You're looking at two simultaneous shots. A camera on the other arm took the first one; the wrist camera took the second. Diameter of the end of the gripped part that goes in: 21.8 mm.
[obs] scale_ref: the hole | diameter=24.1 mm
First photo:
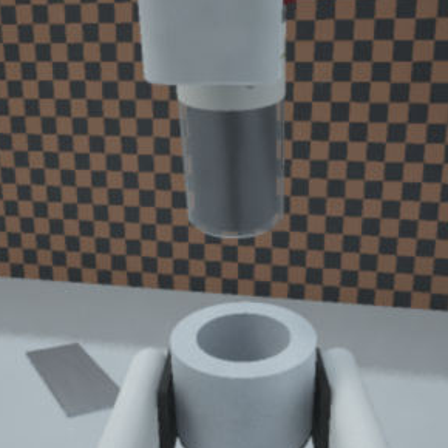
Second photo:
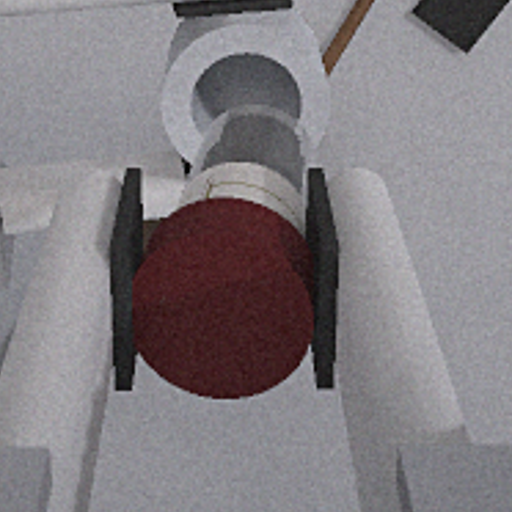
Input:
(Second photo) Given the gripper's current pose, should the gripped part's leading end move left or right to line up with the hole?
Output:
Left

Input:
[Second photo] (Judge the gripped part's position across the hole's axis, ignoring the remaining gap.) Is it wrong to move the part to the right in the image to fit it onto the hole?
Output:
Yes

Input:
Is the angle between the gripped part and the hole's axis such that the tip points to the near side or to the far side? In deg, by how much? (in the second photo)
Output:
Far side, 1°

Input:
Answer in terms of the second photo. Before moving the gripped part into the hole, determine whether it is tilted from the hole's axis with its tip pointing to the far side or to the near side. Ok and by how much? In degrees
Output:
Far side, 1°

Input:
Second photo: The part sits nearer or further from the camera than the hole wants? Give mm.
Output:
Nearer, 1 mm.

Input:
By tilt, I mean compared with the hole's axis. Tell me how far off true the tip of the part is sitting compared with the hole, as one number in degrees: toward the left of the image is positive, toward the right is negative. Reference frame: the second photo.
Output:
-7°

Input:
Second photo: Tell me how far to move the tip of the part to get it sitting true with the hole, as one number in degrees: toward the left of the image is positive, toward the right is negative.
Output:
7°
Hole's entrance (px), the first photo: (243, 336)
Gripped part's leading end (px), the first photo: (236, 217)
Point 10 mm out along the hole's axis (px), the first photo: (243, 300)
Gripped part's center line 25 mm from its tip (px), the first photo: (231, 109)
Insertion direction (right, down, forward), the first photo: [0.00, 0.89, 0.45]
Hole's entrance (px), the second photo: (246, 105)
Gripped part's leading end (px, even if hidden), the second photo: (257, 156)
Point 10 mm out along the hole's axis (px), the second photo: (247, 122)
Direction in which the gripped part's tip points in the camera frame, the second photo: [0.10, -0.30, 0.95]
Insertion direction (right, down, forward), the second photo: [-0.02, -0.32, 0.95]
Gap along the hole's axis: 31 mm
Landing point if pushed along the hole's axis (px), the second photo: (253, 99)
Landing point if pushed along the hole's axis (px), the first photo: (238, 332)

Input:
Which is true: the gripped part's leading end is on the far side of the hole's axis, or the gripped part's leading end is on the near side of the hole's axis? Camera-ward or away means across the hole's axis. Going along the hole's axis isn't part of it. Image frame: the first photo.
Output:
Far side

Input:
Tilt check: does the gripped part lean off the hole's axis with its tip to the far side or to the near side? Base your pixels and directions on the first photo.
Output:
Far side

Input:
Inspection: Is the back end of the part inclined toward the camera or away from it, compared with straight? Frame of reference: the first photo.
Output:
The back end is inclined 7° toward the camera.
